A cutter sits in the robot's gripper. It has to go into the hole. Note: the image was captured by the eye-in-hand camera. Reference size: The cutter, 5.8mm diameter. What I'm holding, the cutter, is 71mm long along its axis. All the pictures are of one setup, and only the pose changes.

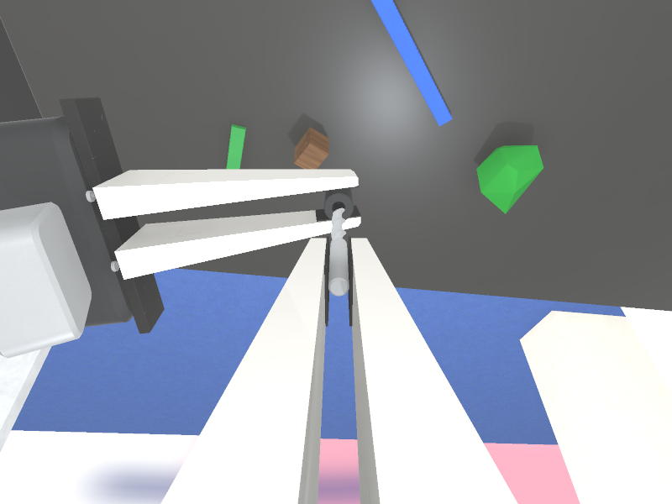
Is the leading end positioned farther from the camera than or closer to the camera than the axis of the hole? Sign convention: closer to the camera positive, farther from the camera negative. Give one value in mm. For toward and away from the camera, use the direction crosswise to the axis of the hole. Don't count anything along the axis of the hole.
0
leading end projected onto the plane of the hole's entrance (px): [338, 207]

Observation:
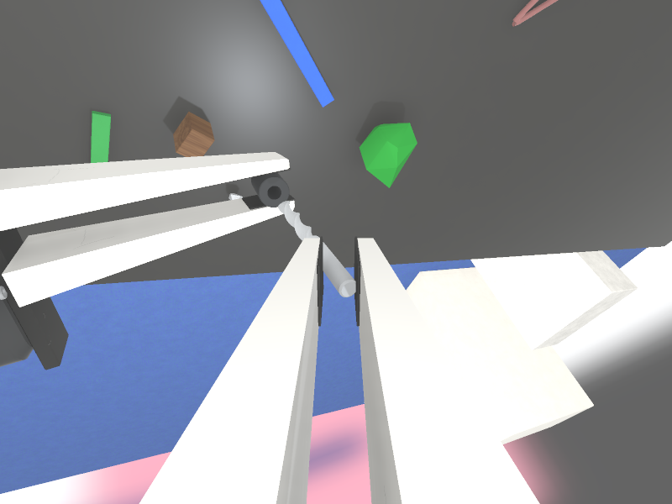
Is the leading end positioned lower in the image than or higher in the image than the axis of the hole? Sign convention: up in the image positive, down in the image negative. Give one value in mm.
-4
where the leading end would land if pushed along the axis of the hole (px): [281, 200]

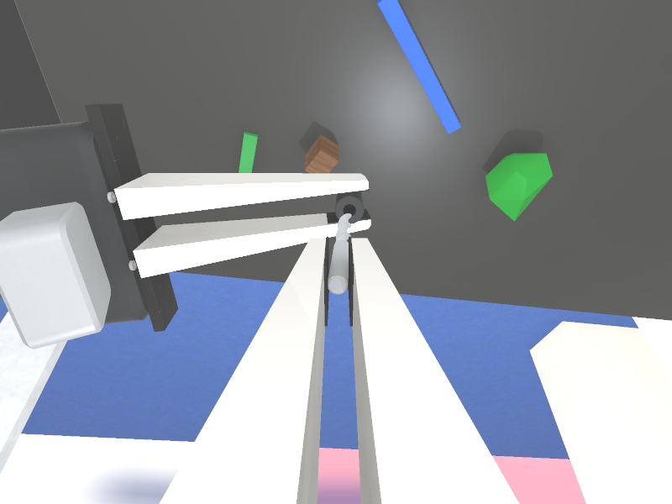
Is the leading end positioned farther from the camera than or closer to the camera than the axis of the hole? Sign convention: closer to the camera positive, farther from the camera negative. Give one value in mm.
0
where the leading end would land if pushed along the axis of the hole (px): [345, 210]
